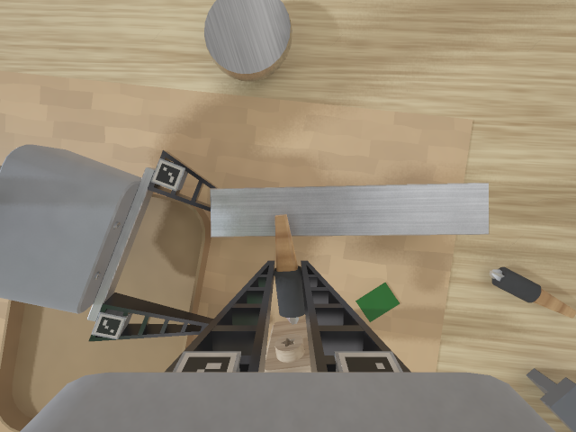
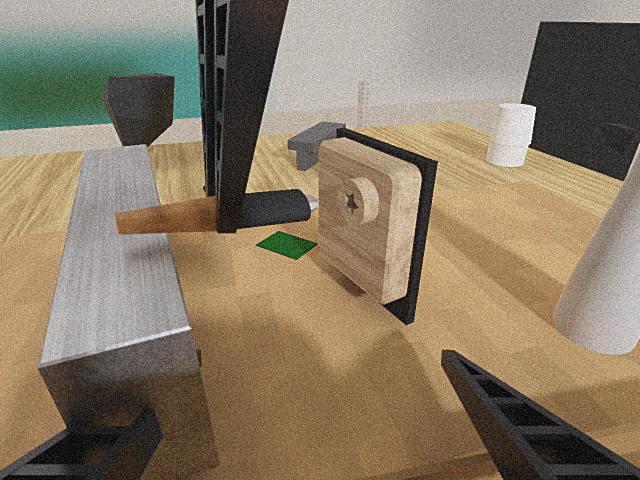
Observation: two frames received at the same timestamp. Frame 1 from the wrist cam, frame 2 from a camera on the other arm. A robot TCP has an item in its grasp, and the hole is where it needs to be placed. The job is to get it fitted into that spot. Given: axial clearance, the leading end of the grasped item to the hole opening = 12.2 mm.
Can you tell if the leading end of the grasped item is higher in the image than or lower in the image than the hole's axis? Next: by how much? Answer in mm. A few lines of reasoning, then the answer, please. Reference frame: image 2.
Leading end at (316, 203), hole at (350, 203)
Gap along the axis ≈ 12.2 mm
Pushed straight in, it lands at (343, 196)
Its miss has a component of 8.2 px up in the image
Scale that way ≈ 2.58 px/mm
Offset = 8.2 / 2.58 = 3.2 mm
=> higher, 3.2 mm

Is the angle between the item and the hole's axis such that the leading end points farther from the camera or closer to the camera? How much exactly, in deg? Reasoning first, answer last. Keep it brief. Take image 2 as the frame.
Leading end at (316, 203)
50 mm back along its center line: (181, 217)
If it were straight, that would be at (185, 234)
The difference has a component of 0.2 px closer to the camera
At about 0.55 px/mm, that's 0.2 / 0.55 = 0.4 mm
Its back end leans asin(0.4 / 50) = 0° that way
=> 0 deg

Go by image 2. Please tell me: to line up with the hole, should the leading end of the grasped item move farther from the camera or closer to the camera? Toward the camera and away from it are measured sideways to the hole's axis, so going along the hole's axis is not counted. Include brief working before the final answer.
Image 2: leading end at (316, 203), hole at (350, 203)
Image 1: leading end at (293, 323), hole at (288, 342)
Let g be the gap along the axis, d the offset away from image 2's camera, and s the offset downward in image 2
s ≈ -3.2 mm
In image 2 it looks 12.5 mm out along the axis: 0.84 g + 0.54 d + 0.01 s = 12.5
In image 1 it looks 4.9 mm across the axis (right is positive): 0.95 d - 0.32 s = 4.9
Solving: g = 12.3 mm, d = 4.1 mm
=> closer

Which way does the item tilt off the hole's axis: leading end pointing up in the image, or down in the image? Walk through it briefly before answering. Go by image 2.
Leading end at (316, 203)
50 mm back along its center line: (181, 217)
If it were straight, that would be at (185, 234)
The difference has a component of 18.0 px up in the image
At about 3.11 px/mm, that's 18.0 / 3.11 = 5.8 mm
Its back end leans asin(5.8 / 50) = 7° that way, so its leading end points down in the image
=> down
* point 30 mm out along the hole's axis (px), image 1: (281, 295)
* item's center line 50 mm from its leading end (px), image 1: (284, 246)
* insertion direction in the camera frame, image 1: [0.15, 0.99, 0.01]
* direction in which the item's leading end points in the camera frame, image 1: [0.11, 0.99, 0.12]
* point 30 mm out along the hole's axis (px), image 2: (280, 220)
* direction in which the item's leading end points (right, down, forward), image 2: [0.87, -0.15, 0.47]
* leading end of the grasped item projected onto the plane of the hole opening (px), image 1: (296, 341)

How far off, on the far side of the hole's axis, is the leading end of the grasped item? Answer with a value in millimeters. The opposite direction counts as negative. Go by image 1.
-1.6

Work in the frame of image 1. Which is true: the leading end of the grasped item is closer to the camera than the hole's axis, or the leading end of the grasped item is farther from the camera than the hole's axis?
closer
